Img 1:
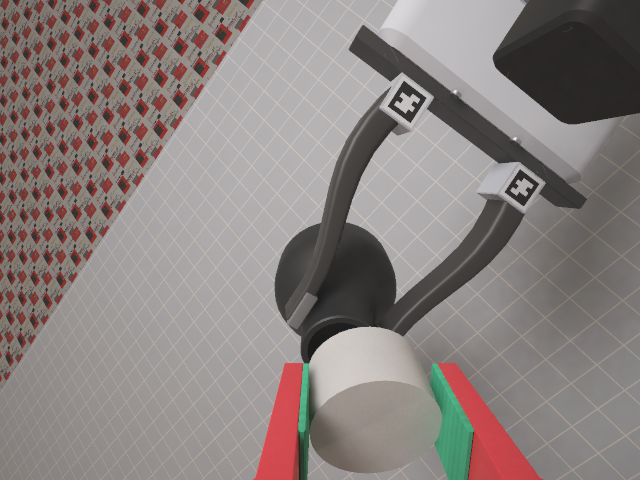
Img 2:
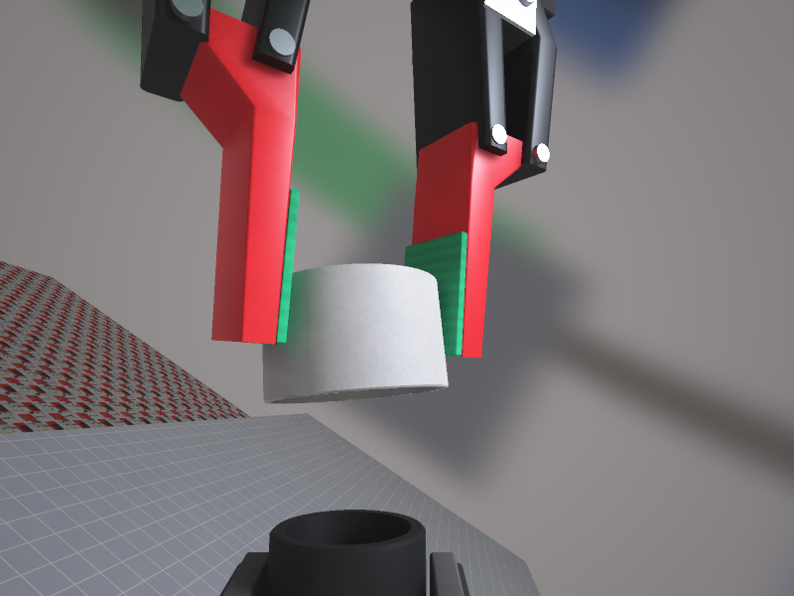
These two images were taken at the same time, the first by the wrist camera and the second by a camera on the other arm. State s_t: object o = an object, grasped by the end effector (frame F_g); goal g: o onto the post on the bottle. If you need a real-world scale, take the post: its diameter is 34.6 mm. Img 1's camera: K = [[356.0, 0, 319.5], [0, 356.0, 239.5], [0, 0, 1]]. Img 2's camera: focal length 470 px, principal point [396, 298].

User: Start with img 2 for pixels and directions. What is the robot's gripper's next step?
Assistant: Tilt the object's rear end 5 deg to the right and 2 deg toward the viewer, pivoting on its leading end. Shift the object 1.4 mm to the left and 15.0 mm away from the viewer. Then push it straight on.
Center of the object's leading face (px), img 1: [363, 371]
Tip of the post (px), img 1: [340, 351]
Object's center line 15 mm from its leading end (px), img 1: [371, 408]
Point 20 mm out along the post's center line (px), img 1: [343, 385]
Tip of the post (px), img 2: [348, 526]
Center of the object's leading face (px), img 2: [357, 395]
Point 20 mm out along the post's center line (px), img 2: [350, 433]
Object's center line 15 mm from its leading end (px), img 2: [353, 325]
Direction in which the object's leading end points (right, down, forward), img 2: [0.09, 0.97, -0.24]
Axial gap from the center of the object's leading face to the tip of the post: 28.6 mm
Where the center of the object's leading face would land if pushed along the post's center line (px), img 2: [355, 545]
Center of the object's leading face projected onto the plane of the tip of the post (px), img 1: [355, 323]

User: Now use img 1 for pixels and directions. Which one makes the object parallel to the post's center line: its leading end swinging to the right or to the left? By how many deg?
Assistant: 3 deg right

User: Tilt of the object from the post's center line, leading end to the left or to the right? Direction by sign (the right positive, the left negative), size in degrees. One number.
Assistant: -3
